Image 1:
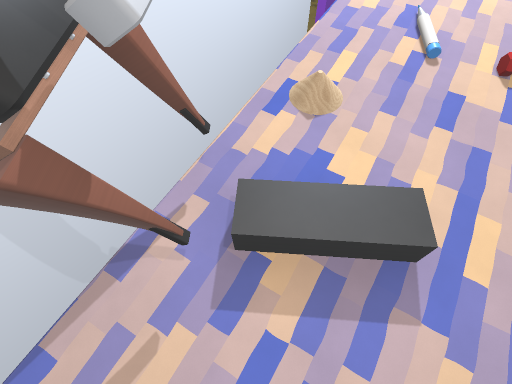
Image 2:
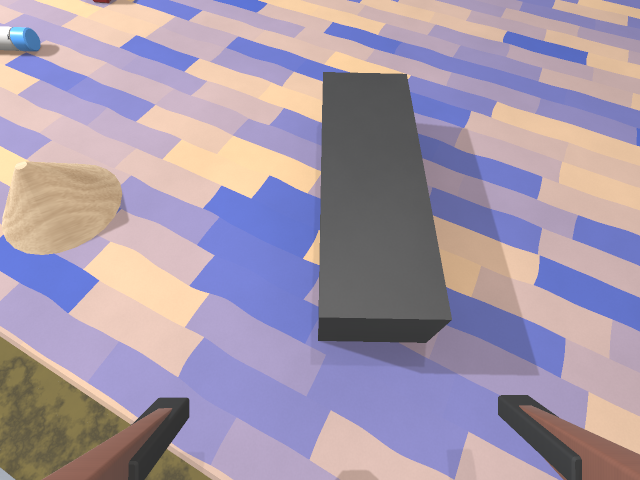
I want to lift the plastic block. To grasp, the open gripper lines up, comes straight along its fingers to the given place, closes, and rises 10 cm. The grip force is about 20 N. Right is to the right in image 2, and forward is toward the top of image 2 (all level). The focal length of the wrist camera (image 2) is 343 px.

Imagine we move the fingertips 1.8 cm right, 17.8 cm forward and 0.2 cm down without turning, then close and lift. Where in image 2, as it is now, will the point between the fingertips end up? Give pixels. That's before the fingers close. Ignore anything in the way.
(363, 77)

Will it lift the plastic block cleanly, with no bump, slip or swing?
No.
